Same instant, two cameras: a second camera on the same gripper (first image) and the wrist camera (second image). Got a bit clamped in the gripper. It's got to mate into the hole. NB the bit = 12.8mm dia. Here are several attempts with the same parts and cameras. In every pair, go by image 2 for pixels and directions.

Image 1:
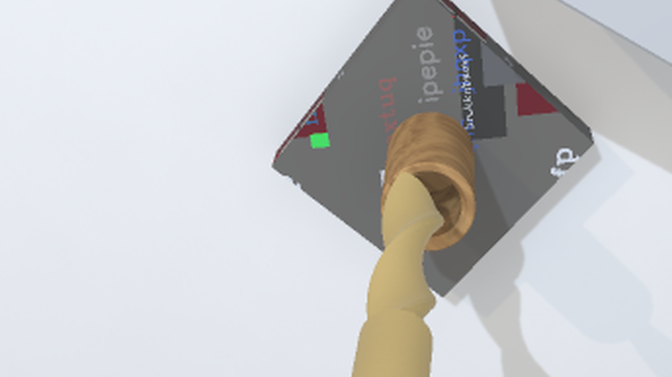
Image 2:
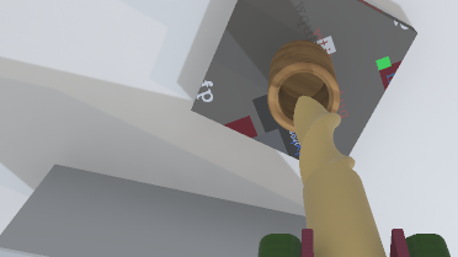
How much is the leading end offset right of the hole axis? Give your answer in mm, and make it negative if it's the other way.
2.8
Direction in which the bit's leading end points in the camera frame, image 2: [-0.06, -0.49, 0.87]

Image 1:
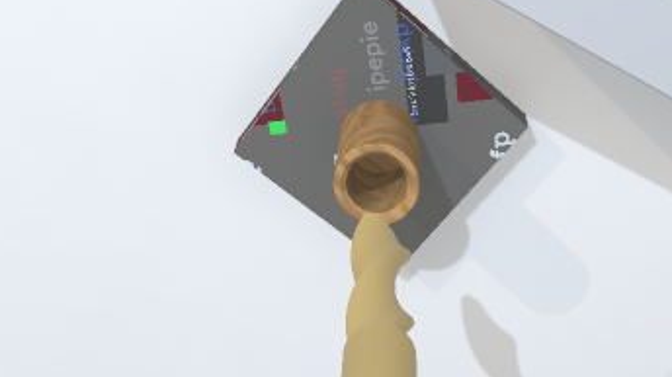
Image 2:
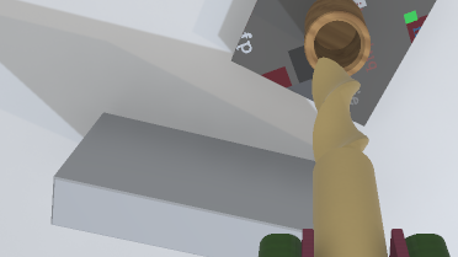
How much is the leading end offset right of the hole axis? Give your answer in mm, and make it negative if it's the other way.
-1.7
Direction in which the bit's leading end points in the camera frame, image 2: [0.00, -0.60, 0.80]

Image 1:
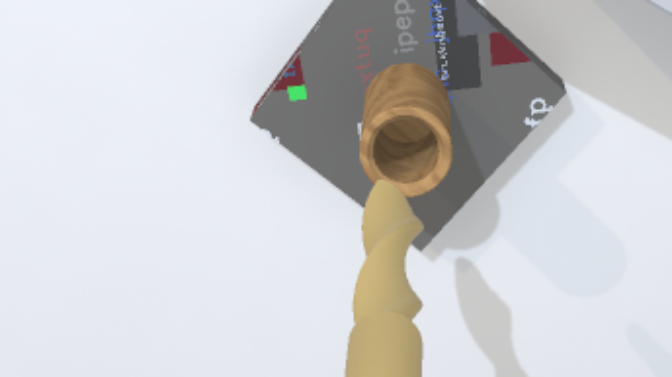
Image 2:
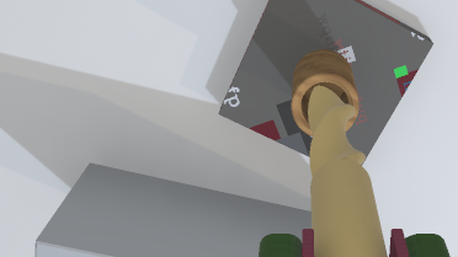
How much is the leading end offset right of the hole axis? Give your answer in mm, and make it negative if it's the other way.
1.6
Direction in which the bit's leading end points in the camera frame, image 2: [-0.01, -0.52, 0.85]
